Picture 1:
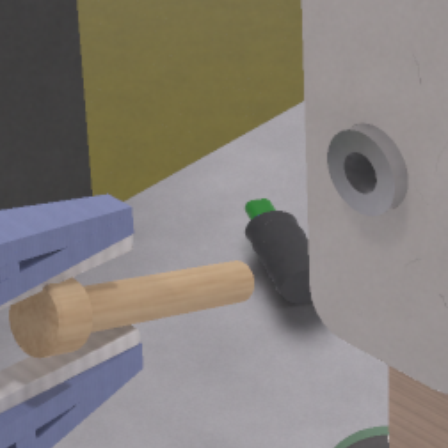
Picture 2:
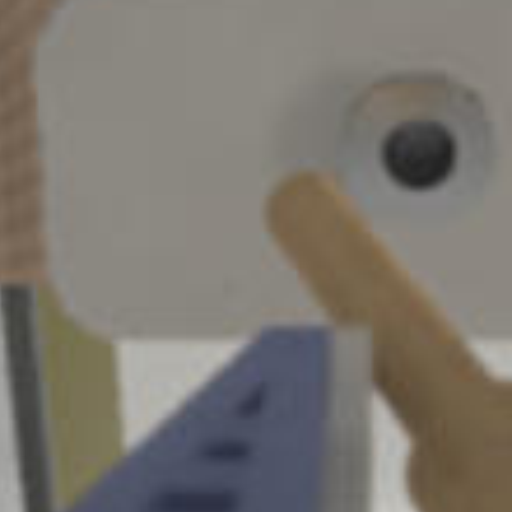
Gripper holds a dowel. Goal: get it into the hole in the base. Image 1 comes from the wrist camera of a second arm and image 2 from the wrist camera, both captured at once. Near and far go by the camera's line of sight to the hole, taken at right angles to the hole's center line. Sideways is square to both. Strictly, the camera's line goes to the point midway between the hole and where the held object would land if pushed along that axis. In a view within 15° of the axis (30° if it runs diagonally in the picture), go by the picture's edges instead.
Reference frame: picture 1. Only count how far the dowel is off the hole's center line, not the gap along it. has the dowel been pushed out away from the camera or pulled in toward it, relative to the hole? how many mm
pushed out away from the camera, 7.3 mm
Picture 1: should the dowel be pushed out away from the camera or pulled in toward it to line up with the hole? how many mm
pulled in toward the camera, 7.3 mm
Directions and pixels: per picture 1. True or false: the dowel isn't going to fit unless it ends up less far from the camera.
True
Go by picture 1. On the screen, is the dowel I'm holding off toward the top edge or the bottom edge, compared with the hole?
bottom
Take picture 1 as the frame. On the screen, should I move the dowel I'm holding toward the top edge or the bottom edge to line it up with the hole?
top
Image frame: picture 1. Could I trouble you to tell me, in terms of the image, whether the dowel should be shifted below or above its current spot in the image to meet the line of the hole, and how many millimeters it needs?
Above, 6.9 mm
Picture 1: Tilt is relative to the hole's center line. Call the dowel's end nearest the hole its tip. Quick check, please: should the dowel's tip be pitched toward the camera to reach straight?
Yes
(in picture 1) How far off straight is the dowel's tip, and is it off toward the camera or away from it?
18°, away from the camera
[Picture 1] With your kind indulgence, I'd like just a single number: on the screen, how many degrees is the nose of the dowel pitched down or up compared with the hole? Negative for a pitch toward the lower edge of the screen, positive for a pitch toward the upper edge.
-10°
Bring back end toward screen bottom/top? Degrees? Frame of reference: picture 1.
Toward screen bottom, 10°
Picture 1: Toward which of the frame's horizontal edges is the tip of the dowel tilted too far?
Toward the bottom edge
